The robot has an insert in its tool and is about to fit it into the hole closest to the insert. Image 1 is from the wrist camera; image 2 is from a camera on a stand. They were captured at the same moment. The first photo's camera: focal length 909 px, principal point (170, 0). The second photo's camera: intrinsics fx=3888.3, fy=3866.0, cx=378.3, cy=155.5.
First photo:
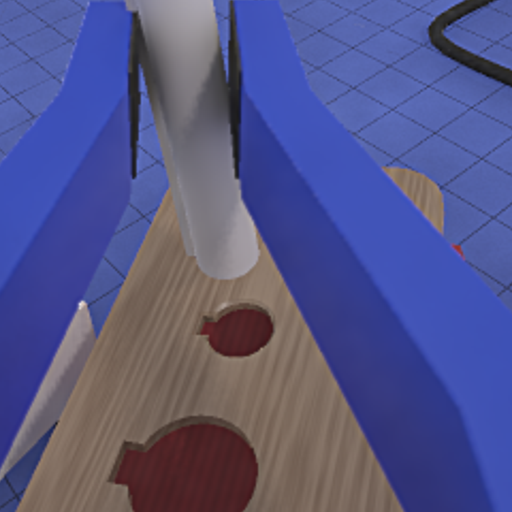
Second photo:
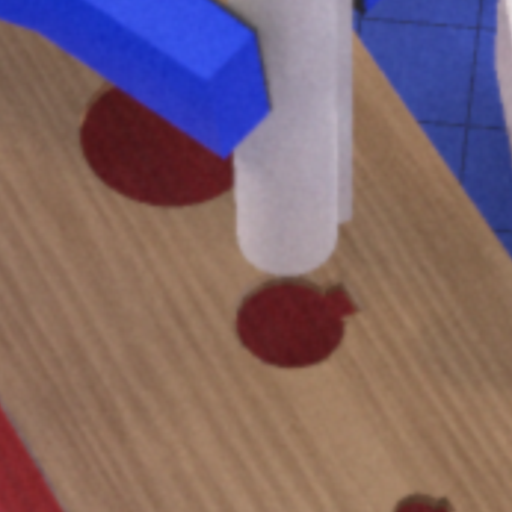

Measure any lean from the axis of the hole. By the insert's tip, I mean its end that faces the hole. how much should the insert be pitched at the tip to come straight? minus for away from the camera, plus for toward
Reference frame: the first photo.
+3°
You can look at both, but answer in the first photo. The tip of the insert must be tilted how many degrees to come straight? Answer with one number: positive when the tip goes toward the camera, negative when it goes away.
+3°
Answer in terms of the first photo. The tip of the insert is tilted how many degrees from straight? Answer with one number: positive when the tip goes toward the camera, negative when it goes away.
-3°
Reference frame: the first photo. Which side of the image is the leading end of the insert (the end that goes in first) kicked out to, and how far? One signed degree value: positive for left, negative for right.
3°
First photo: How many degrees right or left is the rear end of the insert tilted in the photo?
3° right.
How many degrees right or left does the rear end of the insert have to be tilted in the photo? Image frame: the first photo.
3° left.
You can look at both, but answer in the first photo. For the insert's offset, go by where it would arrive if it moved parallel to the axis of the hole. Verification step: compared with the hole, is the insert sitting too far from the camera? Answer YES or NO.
NO
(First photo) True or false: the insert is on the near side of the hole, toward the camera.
True
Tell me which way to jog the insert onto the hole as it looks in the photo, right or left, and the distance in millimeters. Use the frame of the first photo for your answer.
Left, 2 millimeters
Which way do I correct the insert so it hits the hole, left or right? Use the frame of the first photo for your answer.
left
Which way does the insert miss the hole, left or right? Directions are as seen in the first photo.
right
